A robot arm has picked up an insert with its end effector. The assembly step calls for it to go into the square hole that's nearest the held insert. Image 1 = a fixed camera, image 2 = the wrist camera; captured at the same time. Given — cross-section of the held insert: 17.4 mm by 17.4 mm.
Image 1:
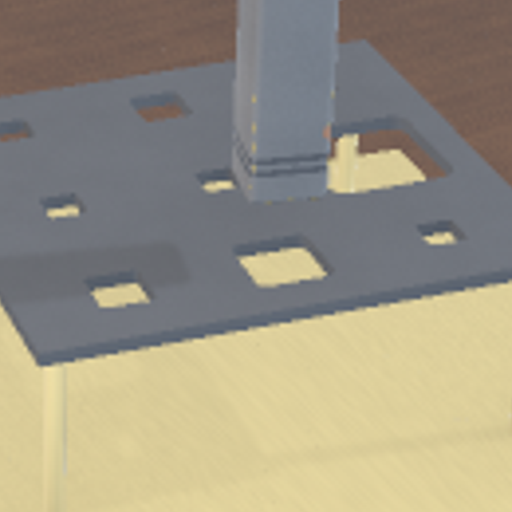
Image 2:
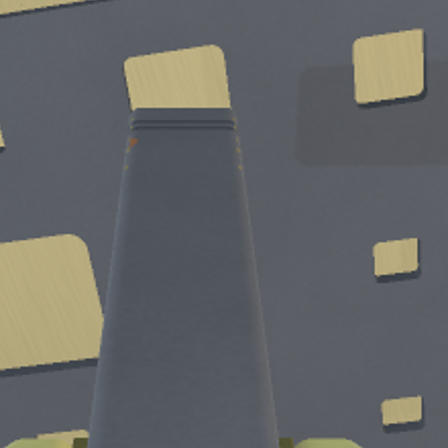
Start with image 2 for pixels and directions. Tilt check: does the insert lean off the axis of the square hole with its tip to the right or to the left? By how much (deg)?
left, 0.6 deg

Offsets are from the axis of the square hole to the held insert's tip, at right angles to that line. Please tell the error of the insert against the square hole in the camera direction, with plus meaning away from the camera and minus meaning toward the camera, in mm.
+4 mm

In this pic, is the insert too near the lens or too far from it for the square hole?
Too far

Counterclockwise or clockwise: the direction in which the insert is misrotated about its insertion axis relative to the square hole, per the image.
clockwise

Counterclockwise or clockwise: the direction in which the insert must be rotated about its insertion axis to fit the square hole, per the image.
counterclockwise

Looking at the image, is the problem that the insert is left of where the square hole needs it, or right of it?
It's right of it.
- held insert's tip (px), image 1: [278, 183]
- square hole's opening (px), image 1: [282, 260]
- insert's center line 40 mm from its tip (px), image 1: [287, 14]
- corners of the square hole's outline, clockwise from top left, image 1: [228, 246], [304, 233], [337, 273], [260, 287]
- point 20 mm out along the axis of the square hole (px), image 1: [288, 179]
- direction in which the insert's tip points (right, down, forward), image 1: [0.04, 0.82, 0.56]
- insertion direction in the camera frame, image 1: [0.03, 0.83, 0.56]
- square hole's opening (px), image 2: [179, 102]
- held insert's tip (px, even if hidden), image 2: [183, 157]
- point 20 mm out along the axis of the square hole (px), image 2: [177, 141]
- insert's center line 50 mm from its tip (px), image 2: [183, 302]
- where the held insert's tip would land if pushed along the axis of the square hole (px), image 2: [184, 122]
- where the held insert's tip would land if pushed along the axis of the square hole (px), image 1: [274, 251]
